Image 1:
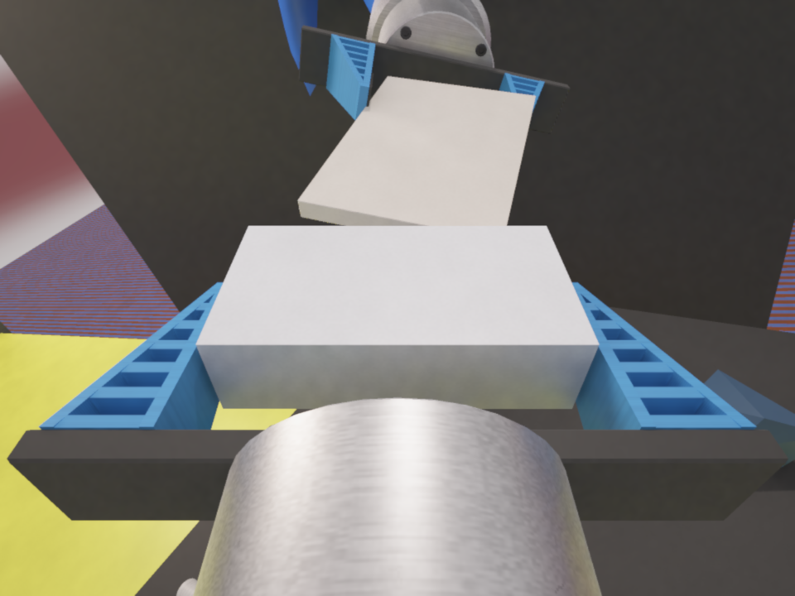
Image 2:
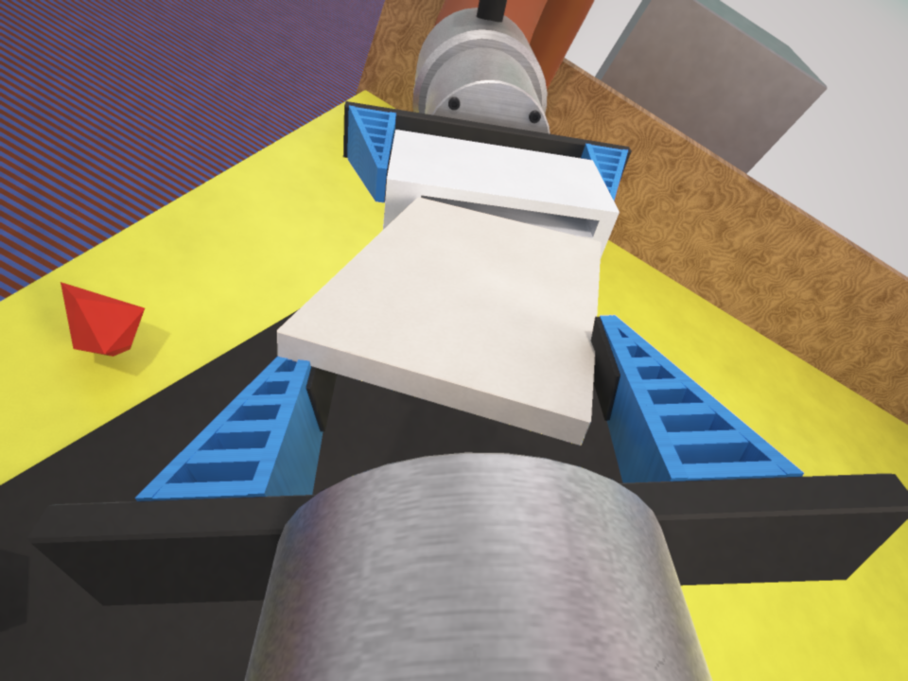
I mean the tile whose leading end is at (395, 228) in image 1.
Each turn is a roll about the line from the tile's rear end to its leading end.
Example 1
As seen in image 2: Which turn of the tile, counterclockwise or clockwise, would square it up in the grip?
Counterclockwise
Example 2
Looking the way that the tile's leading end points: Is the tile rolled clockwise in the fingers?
Yes
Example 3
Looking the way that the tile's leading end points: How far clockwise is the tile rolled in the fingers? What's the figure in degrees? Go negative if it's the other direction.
11.7
